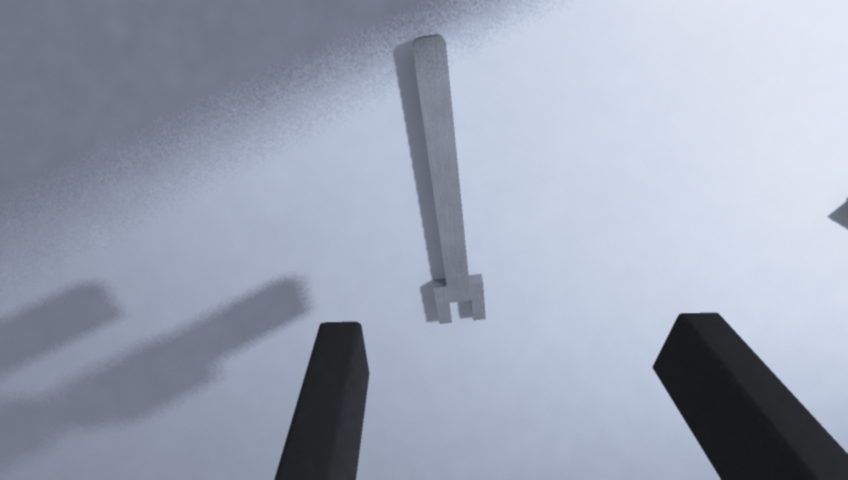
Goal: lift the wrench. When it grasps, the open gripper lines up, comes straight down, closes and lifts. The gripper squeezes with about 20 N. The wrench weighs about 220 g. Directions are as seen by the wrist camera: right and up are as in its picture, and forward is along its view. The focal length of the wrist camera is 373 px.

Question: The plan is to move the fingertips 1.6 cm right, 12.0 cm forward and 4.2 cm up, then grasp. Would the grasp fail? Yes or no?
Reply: No

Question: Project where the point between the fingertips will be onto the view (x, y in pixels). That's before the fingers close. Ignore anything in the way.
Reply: [491, 218]

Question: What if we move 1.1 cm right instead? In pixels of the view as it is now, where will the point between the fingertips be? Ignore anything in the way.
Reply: [554, 344]

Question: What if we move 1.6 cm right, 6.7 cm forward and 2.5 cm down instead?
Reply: [513, 357]

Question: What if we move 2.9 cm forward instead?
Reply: [494, 320]

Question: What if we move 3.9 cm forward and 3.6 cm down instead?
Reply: [489, 409]

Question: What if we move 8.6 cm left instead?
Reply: [205, 343]

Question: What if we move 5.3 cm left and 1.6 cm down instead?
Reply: [322, 400]

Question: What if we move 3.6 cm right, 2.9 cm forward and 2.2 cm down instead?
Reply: [595, 384]

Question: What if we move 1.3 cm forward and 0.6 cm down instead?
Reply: [503, 350]
